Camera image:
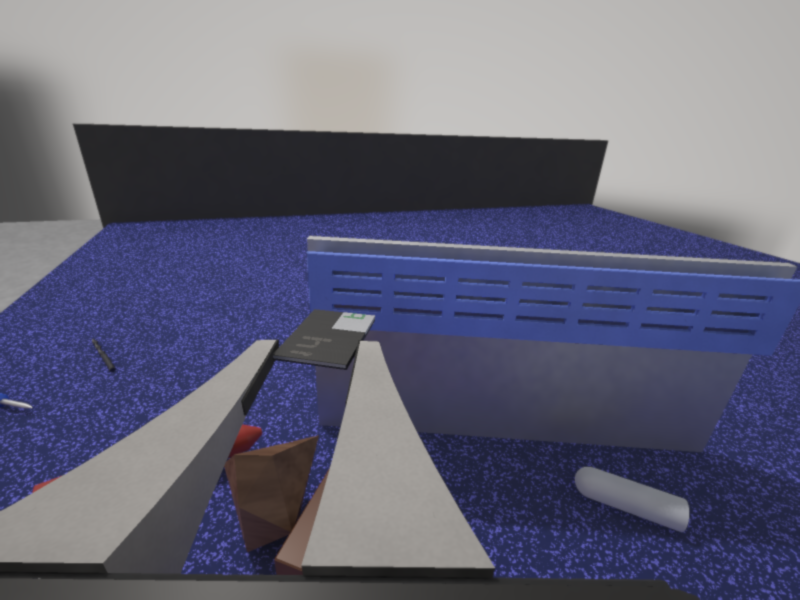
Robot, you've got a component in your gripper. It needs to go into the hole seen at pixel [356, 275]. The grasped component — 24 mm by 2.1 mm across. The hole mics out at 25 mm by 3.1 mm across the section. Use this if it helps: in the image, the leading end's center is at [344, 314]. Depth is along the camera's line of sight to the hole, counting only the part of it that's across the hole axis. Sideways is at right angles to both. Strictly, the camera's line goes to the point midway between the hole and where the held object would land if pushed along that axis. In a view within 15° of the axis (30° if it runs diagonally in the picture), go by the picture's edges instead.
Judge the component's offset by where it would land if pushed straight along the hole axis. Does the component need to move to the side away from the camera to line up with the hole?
Yes
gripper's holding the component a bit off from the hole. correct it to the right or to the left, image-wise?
to the left
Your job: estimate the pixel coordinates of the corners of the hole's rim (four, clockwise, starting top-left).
[331, 270], [381, 273], [381, 279], [331, 276]
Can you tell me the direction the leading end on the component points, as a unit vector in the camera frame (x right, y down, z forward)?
[0.21, -0.41, 0.89]
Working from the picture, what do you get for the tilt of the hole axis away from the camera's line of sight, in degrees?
24.1
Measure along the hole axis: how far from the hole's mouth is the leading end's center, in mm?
46.1 mm
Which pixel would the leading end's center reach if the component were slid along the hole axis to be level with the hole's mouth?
[362, 270]
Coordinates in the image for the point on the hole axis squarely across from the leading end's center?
[337, 320]
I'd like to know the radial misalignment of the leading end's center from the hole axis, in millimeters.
3.9
